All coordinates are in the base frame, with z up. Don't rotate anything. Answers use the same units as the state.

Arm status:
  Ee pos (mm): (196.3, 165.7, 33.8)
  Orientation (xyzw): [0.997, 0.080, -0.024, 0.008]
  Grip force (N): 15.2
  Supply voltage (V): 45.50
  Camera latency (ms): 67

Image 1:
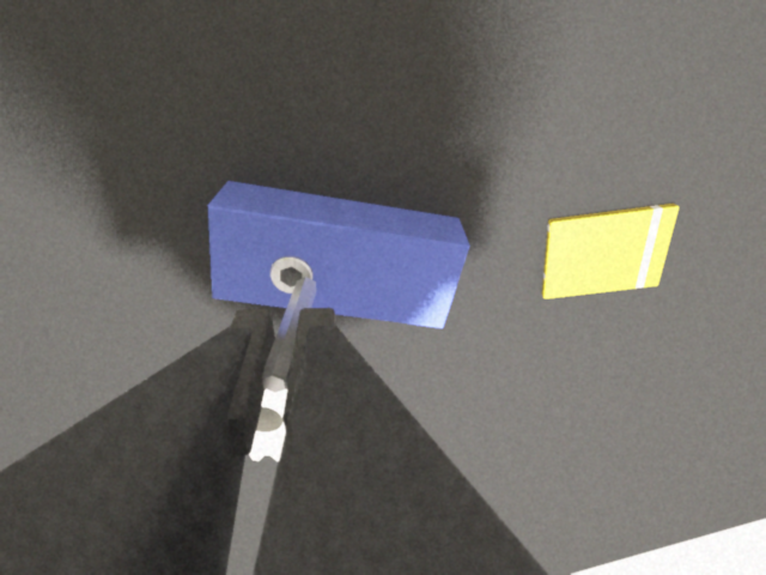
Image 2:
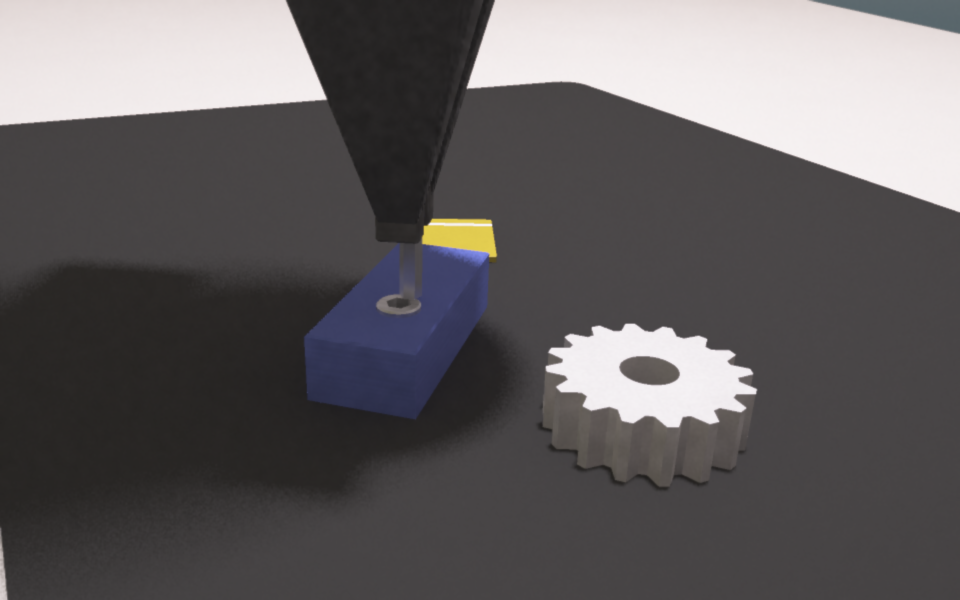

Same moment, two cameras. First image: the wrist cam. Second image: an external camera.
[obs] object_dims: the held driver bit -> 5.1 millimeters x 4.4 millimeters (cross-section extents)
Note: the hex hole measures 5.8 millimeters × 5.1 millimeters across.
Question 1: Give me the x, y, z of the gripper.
(196.3, 165.7, 33.8)
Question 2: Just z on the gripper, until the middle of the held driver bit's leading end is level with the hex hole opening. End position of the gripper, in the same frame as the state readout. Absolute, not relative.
(196.3, 165.7, 33.5)
